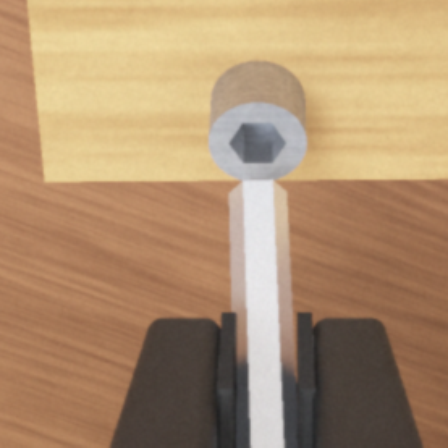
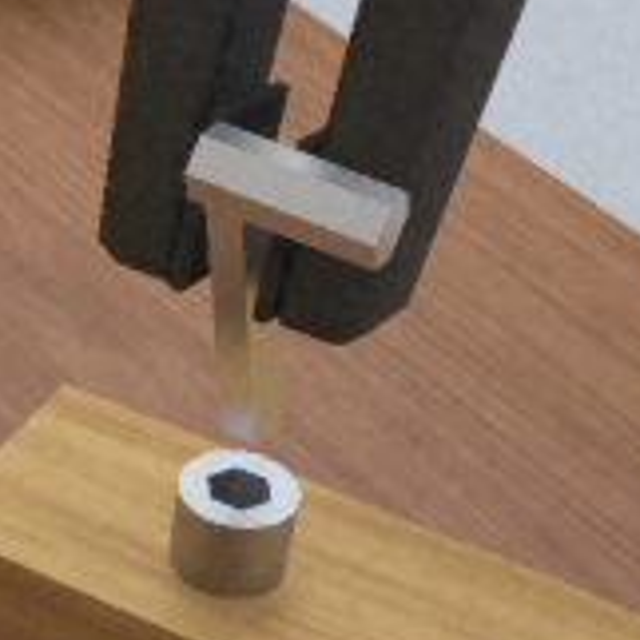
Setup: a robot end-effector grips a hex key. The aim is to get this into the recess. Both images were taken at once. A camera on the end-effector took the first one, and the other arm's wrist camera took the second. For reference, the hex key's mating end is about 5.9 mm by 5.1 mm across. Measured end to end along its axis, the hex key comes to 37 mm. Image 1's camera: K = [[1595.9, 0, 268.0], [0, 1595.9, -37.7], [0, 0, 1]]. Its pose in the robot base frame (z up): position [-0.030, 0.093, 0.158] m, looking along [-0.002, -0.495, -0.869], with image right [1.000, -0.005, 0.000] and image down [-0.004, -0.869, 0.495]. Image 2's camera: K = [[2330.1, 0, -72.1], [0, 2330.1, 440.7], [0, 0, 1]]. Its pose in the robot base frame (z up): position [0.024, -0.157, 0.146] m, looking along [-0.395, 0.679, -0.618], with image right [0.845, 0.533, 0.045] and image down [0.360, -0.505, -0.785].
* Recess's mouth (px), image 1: x=257, y=143
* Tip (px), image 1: x=257, y=189
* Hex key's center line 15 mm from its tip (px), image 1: x=262, y=326
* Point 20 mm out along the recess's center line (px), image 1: x=256, y=266
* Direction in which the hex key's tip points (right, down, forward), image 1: [-0.04, -0.80, 0.60]
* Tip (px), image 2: x=251, y=415
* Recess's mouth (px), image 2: x=239, y=488
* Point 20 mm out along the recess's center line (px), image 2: x=270, y=298
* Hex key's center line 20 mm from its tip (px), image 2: x=245, y=282
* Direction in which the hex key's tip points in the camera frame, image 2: [0.14, 0.50, 0.85]
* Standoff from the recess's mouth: 8.0 mm
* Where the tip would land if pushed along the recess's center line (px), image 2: x=239, y=488
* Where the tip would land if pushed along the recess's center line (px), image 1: x=258, y=143

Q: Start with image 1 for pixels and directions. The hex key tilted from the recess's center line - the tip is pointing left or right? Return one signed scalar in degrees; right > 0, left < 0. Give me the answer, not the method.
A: -2

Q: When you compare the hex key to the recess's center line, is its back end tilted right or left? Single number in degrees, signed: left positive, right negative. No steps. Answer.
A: -2

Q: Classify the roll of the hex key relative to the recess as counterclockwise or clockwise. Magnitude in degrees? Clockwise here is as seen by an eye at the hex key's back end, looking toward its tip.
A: 0°

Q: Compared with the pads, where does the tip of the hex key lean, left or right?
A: Left

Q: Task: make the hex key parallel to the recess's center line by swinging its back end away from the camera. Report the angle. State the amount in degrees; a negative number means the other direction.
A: -24

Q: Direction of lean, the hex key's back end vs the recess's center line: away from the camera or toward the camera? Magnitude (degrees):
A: Away, 24°
